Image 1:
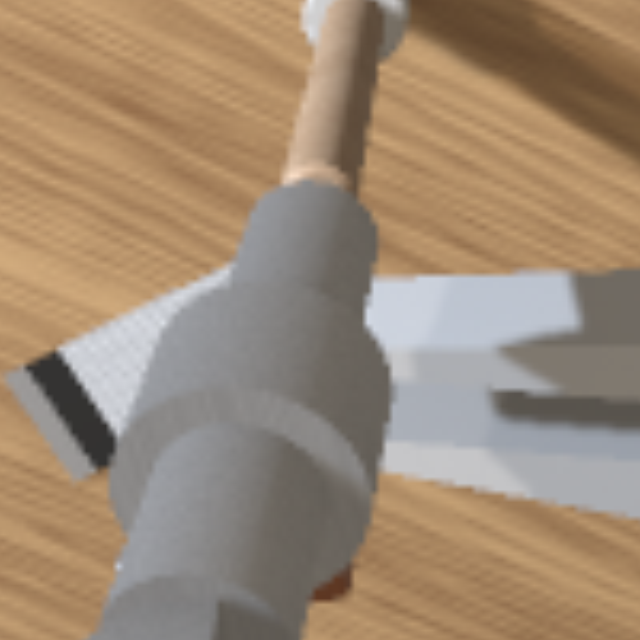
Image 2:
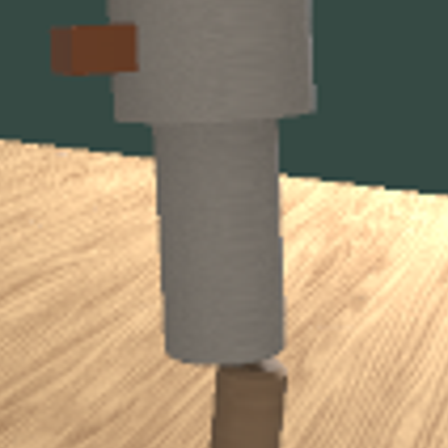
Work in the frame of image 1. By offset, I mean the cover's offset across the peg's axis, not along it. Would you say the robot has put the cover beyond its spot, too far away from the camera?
Yes
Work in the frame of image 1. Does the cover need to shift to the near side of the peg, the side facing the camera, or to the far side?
near
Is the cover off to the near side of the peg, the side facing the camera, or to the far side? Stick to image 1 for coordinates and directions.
far
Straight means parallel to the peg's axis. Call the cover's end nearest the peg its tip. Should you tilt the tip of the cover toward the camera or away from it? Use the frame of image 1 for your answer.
away
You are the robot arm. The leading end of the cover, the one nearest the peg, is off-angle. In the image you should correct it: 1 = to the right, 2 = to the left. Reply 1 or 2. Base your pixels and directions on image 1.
2
